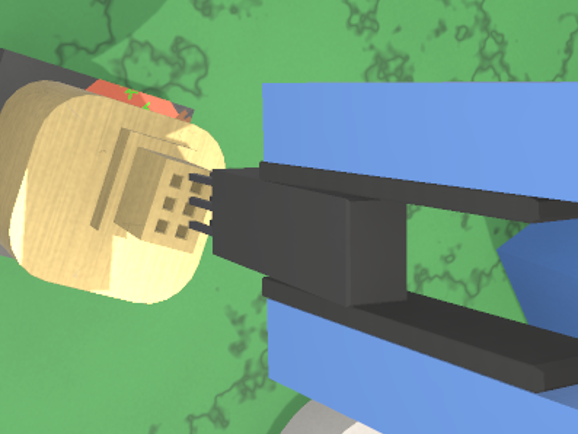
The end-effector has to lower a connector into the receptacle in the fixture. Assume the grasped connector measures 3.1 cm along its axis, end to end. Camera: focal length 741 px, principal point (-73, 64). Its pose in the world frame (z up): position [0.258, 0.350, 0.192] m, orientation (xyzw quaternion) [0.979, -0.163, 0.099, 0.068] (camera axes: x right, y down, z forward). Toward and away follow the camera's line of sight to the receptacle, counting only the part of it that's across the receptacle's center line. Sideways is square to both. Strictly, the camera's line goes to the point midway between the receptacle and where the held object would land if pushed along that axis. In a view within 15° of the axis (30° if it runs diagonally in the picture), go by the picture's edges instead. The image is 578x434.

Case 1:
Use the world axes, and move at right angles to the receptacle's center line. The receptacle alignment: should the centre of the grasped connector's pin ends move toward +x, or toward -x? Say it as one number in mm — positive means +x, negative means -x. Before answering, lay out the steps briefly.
Move toward the bottom of the picture ≈ 2.4 mm, along [-0.72, -0.70, 0.00]
Move further from the camera ≈ -2.4 mm, along [0.70, -0.72, 0.00]
x: 2.4 × -0.72 + -2.4 × 0.7 = -3.4 mm
Final answer: -3.4

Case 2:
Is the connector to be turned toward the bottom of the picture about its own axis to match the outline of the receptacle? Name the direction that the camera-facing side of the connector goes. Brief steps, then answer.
Across its tip, its midline runs from (202, 172) to (202, 227)
Matched to the receptacle, that would run from (209, 173) to (195, 226)
So it's rolled about 17° toward the bottom of the picture
Final answer: no

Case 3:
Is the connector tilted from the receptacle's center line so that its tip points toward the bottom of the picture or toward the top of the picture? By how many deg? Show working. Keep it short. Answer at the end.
Tip at (202, 199)
30 mm back along its center line: (371, 248)
If it were straight, that would be at (362, 277)
The difference has a component of 29.3 px toward the top of the picture
At about 9.25 px/mm, that's 29.3 / 9.25 = 3.2 mm
Its back end leans asin(3.2 / 30) = 6° that way, so its tip points toward the bottom of the picture
Final answer: 6° down

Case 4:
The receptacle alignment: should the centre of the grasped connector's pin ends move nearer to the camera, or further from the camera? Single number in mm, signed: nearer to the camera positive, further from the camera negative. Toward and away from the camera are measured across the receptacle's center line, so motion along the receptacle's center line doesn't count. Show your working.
Tip at (202, 199), receptacle at (180, 206)
Gap along the axis ≈ 0.6 mm
Pushed straight in, it lands at (199, 198)
Its miss has a component of 14.0 px further from the camera
Scale that way ≈ 5.92 px/mm
Offset = 14.0 / 5.92 = 2.4 mm
Final answer: +2.4

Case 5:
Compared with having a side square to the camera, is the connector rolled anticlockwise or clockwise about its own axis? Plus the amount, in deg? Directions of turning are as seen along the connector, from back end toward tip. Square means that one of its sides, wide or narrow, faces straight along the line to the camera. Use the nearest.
17° anticlockwise

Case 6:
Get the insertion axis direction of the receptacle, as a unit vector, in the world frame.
[0.00, 0.00, -1.00]

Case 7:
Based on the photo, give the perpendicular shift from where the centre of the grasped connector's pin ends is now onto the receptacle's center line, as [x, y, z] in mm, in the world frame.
[-3.4, 0.0, 0.0]

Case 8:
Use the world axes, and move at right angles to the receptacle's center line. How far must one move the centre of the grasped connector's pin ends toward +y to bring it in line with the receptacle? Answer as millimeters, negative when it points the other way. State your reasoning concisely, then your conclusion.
Move toward the bottom of the picture ≈ 2.4 mm, along [-0.72, -0.70, 0.00]
Move further from the camera ≈ -2.4 mm, along [0.70, -0.72, 0.00]
y: 2.4 × -0.7 + -2.4 × -0.72 = 0.0 mm
Final answer: 0.0

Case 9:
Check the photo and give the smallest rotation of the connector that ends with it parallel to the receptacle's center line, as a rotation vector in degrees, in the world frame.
[5, -4, 0]
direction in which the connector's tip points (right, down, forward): [-0.25, 0.00, 0.97]
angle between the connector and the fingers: 5°
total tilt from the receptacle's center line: 6°
